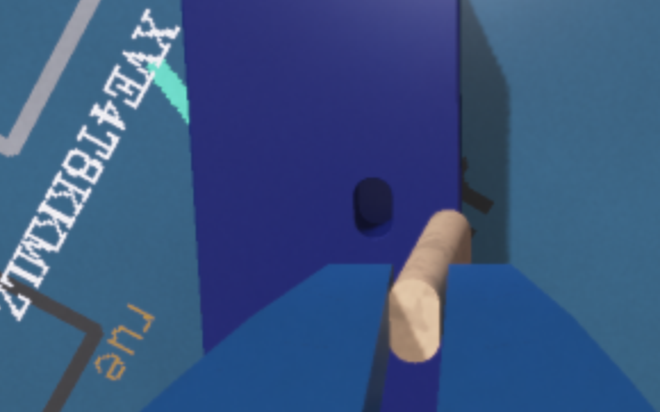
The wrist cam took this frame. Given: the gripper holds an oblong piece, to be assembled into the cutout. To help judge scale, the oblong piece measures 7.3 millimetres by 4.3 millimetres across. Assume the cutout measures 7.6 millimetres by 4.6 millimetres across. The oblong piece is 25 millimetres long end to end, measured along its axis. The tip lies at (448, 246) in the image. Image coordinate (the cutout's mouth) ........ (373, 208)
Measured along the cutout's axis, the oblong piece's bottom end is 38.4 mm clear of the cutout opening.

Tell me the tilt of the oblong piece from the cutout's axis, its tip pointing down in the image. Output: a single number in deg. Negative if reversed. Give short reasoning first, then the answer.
Tip at (448, 246)
20 mm back along its center line: (421, 304)
If it were straight, that would be at (443, 310)
The difference has a component of 6.3 px up in the image
At about 10.98 px/mm, that's 6.3 / 10.98 = 0.6 mm
Its rear end leans asin(0.6 / 20) = 2° that way, so its tip points down in the image
So: 2
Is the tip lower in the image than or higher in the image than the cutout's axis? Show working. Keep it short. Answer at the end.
Tip at (448, 246), cutout at (373, 208)
Gap along the axis ≈ 38.4 mm
Pushed straight in, it lands at (455, 158)
Its miss has a component of 49.4 px up in the image
Scale that way ≈ 7.98 px/mm
Offset = 49.4 / 7.98 = 6.2 mm
So: Higher
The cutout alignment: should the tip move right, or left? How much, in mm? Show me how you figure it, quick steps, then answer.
Tip at (448, 246), cutout at (373, 208)
Gap along the axis ≈ 38.4 mm
Pushed straight in, it lands at (455, 158)
Its miss has a component of 84.1 px right
Scale that way ≈ 8.22 px/mm
Offset = 84.1 / 8.22 = 10.2 mm
So: 10.2 mm left
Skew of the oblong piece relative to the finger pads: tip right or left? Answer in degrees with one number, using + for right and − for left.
6
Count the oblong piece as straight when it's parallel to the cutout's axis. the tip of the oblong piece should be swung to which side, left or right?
left
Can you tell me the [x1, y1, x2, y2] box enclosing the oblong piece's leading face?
[426, 210, 470, 281]
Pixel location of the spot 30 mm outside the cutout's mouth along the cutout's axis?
(354, 282)
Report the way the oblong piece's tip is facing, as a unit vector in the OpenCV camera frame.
[0.03, -0.30, 0.95]
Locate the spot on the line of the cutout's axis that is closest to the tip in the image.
(347, 307)
